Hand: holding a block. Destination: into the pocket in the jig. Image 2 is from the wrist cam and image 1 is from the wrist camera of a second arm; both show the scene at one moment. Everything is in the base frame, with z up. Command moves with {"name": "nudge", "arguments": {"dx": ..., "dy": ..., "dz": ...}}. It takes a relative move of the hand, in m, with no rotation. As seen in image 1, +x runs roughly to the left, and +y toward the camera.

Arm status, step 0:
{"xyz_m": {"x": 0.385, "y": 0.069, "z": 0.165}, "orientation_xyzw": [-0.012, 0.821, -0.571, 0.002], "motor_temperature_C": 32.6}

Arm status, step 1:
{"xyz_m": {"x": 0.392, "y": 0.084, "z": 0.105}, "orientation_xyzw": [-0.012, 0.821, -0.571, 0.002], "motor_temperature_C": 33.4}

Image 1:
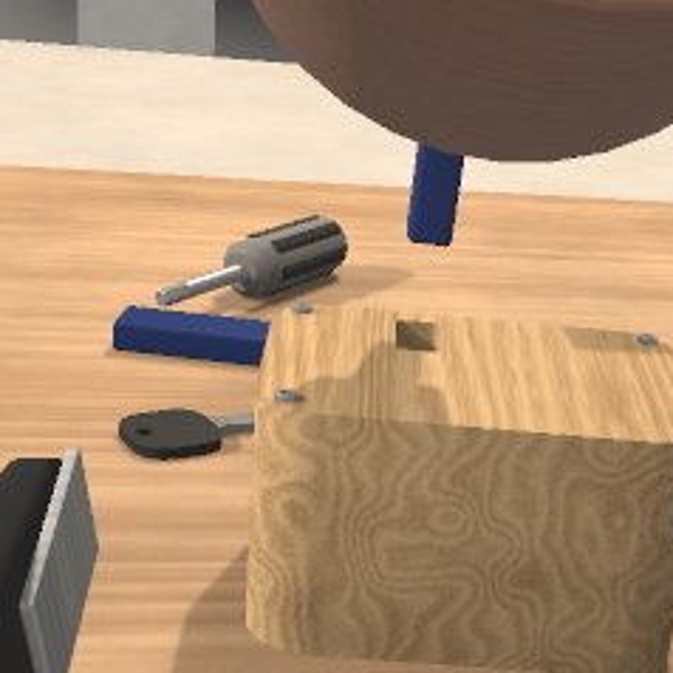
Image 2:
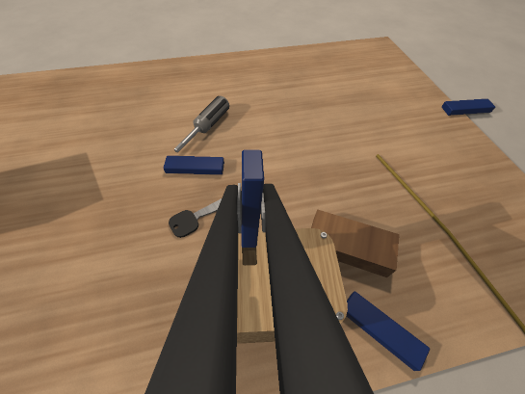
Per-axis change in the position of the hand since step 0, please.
{"x": 0.007, "y": 0.015, "z": -0.060}

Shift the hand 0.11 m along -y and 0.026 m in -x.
{"name": "nudge", "arguments": {"dx": -0.026, "dy": -0.110, "dz": 0.000}}
